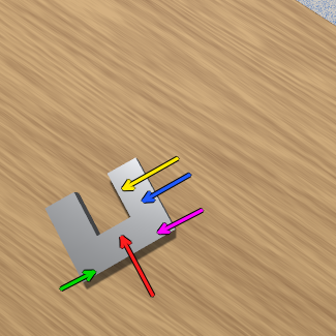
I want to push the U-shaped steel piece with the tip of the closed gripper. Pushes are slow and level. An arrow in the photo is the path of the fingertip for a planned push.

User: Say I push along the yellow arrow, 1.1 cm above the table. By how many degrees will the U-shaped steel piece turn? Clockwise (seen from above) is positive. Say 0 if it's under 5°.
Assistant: -11
